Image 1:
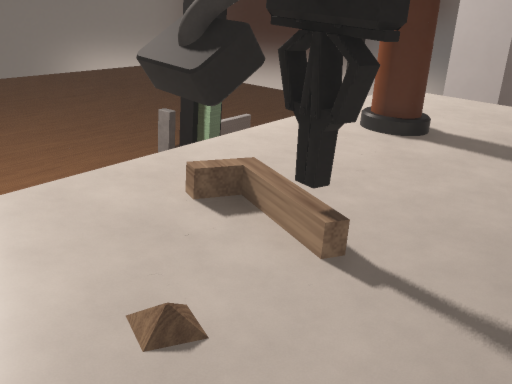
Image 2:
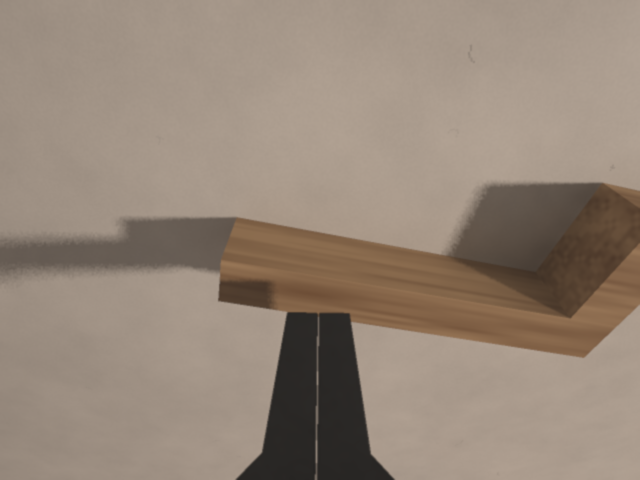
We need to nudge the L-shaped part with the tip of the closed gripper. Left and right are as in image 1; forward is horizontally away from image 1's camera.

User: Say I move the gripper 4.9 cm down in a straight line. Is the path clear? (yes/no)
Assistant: no
